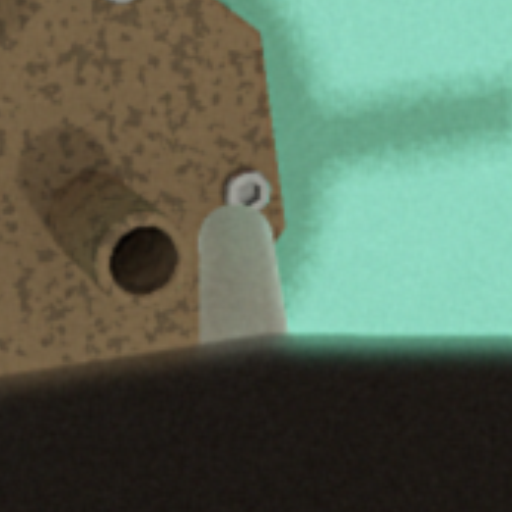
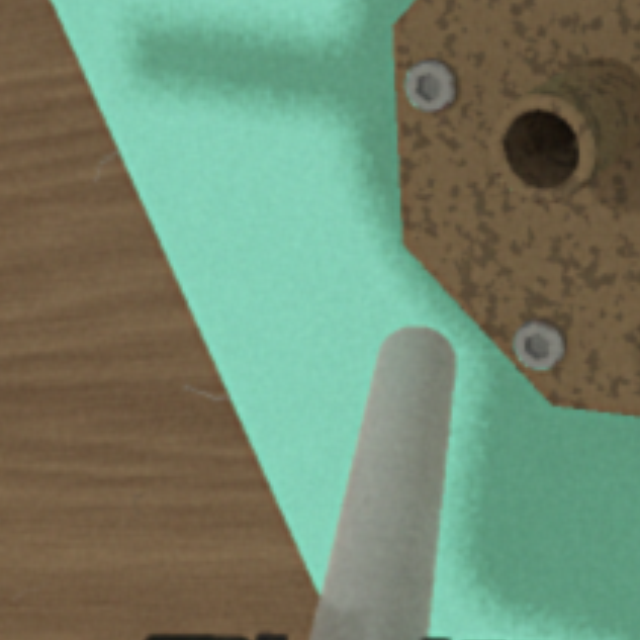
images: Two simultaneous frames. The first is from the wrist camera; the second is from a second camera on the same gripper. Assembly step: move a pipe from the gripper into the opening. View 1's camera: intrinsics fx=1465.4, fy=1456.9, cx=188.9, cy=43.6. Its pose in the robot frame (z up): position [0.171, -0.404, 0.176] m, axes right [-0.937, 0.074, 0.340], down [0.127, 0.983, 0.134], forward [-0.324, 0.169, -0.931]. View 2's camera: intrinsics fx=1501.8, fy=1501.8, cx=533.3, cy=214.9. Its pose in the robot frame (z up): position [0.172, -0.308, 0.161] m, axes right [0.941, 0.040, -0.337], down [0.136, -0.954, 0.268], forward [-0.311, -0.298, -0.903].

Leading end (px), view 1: (235, 238)
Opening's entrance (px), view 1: (144, 261)
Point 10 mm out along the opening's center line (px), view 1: (172, 285)
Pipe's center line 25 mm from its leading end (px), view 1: (244, 334)
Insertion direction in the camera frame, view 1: [-0.34, -0.13, 0.93]
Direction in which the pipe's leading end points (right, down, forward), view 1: [0.00, -0.17, 0.98]
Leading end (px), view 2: (416, 362)
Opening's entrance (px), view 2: (540, 150)
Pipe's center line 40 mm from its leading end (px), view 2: (374, 609)
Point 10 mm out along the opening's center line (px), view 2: (506, 173)
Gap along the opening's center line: 0.0326 m
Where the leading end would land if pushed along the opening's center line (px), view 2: (539, 255)
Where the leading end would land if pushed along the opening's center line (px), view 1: (133, 167)
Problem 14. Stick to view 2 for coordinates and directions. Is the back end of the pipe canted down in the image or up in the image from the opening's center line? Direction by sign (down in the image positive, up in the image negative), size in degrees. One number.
1
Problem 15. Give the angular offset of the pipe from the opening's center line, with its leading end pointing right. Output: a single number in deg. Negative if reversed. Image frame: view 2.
-20
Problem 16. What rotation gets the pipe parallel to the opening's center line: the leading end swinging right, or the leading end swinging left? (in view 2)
Right
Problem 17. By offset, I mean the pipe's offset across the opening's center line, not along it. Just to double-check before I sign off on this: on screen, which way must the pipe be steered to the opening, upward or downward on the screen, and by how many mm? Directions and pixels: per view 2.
Upward, 11.7 mm
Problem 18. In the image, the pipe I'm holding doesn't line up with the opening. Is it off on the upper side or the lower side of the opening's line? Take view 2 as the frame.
lower
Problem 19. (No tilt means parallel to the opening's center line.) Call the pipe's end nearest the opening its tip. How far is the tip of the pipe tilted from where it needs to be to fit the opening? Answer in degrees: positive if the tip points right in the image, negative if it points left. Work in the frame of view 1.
+20°
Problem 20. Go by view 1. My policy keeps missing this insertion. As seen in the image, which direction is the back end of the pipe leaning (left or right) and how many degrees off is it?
Left, 20 degrees
